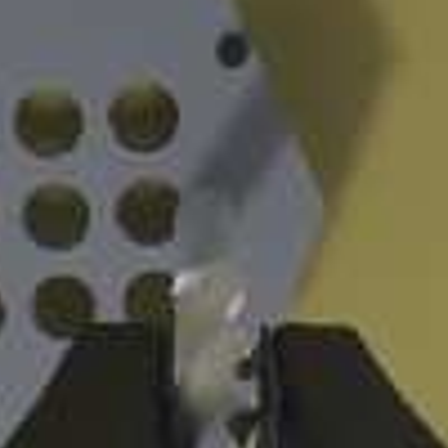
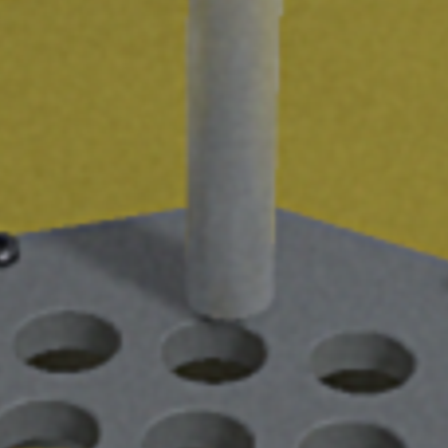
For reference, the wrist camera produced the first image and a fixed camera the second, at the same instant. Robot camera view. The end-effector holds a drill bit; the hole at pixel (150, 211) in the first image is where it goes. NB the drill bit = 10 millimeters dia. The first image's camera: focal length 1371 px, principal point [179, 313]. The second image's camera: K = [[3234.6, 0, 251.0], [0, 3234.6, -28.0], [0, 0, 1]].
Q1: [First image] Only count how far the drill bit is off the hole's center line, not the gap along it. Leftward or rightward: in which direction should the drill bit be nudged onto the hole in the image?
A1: Leftward
